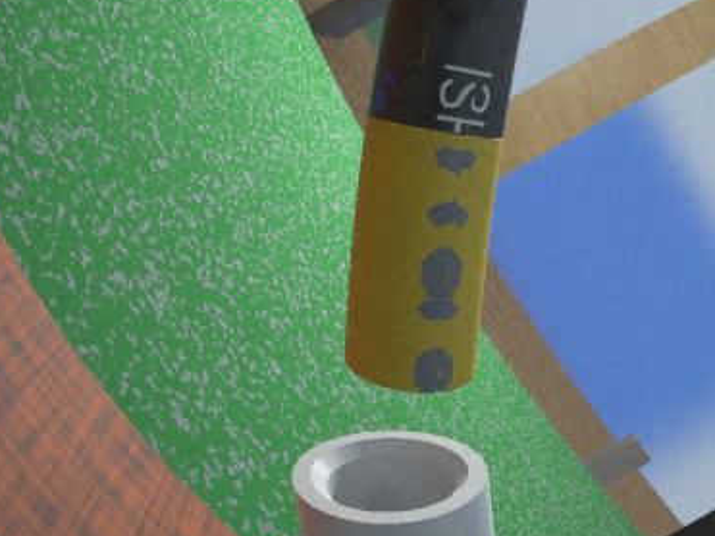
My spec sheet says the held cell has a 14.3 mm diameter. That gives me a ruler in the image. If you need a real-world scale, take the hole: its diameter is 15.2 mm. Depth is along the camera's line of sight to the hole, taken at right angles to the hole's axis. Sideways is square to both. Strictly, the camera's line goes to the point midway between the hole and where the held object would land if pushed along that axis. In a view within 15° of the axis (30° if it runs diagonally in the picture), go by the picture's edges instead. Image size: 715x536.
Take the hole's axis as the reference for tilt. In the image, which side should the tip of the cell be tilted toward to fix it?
Right
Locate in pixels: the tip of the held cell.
x=409, y=367
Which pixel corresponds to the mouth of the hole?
x=389, y=471
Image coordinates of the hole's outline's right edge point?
x=454, y=468
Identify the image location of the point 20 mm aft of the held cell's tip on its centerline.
x=426, y=184
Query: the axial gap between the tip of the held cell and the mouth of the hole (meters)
0.013 m
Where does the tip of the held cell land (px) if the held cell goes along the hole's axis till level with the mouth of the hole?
x=419, y=472
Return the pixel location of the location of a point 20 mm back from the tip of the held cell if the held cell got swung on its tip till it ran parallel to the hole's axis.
x=404, y=180
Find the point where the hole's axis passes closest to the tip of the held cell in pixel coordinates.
x=377, y=366
